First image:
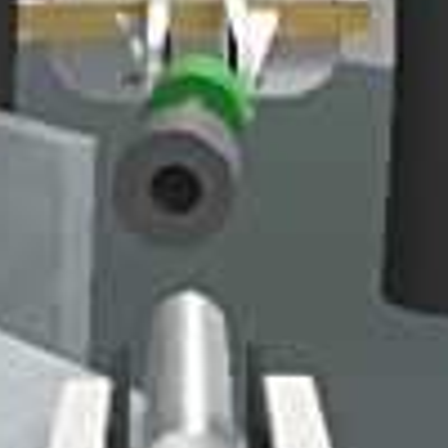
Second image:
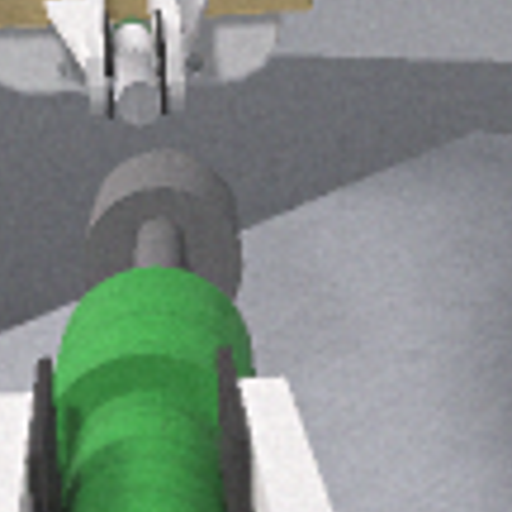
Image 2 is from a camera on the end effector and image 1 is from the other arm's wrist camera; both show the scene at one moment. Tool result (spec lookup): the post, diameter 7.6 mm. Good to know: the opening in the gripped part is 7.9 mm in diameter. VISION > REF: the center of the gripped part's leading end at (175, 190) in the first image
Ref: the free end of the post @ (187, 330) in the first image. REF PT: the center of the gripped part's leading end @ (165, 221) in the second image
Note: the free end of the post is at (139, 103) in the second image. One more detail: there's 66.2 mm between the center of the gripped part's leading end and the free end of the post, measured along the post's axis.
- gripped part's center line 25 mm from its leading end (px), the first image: (184, 152)
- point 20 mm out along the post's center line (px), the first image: (186, 269)
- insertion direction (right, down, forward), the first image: [0.03, 0.18, -0.98]
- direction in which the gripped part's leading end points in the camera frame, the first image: [-0.03, 0.18, -0.98]
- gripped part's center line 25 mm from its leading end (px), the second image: (161, 284)
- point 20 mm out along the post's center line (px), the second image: (142, 128)
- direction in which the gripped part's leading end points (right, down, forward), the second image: [0.00, -0.21, 0.98]
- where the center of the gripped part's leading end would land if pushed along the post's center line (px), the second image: (149, 116)
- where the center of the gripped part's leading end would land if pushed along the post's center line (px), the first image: (172, 351)

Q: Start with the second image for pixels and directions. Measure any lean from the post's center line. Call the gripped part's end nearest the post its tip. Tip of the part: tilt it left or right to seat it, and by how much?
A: Left by 3.3°

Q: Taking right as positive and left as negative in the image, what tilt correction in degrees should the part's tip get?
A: -3.3°

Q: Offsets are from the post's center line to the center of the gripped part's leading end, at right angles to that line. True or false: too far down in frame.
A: True

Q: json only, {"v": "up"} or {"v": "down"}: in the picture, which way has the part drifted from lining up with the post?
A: {"v": "down"}

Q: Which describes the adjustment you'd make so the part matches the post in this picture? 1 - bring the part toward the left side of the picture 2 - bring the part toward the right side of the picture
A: 1

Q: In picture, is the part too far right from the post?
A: Yes
